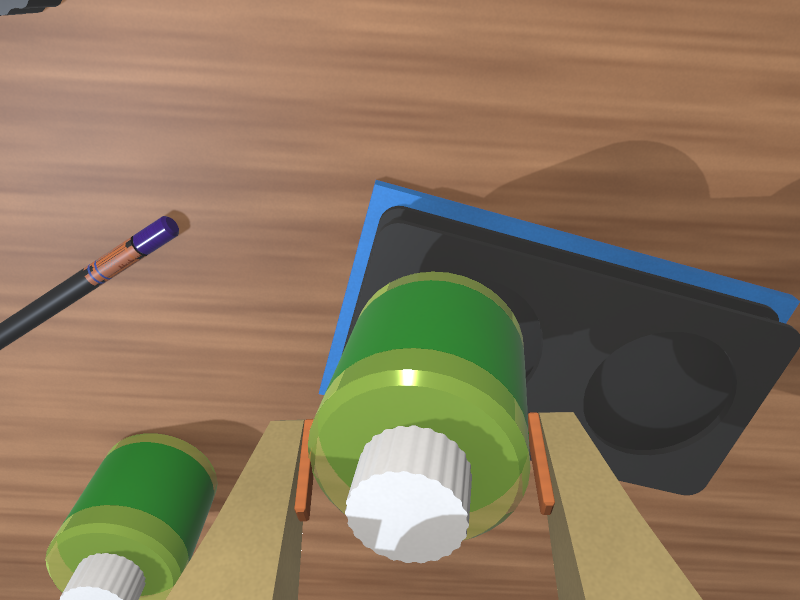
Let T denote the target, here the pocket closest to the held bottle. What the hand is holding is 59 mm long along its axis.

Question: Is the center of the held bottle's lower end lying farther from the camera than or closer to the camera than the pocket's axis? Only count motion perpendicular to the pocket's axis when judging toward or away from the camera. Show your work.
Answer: Leading end at [438, 345], pocket at [464, 348]
Gap along the axis ≈ 26.0 mm
Pushed straight in, it lands at [434, 299]
Its miss has a component of 52.8 px closer to the camera
Scale that way ≈ 2.88 px/mm
Offset = 52.8 / 2.88 = 18.3 mm
Final answer: Closer
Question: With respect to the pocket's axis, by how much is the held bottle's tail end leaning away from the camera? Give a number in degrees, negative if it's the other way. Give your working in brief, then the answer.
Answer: Leading end at [438, 345]
50 mm back along its center line: [412, 483]
If it were straight, that would be at [450, 485]
The difference has a component of 4.6 px closer to the camera
At about 4.08 px/mm, that's 4.6 / 4.08 = 1.1 mm
Its tail end leans asin(1.1 / 50) = 1° that way, so its leading end points farther from the camera
Final answer: -1
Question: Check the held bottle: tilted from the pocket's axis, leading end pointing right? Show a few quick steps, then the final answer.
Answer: Leading end at [438, 345]
50 mm back along its center line: [412, 483]
If it were straight, that would be at [450, 485]
The difference has a component of 37.4 px left
At about 5.38 px/mm, that's 37.4 / 5.38 = 7.0 mm
Its tail end leans asin(7.0 / 50) = 8° that way, so its leading end points right
Final answer: Yes
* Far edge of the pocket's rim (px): [471, 411]
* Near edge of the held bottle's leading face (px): [428, 276]
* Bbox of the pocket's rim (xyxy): [386, 278, 542, 411]
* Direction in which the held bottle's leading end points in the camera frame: [0.15, -0.45, 0.88]
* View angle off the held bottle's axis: 31°
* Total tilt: 8°
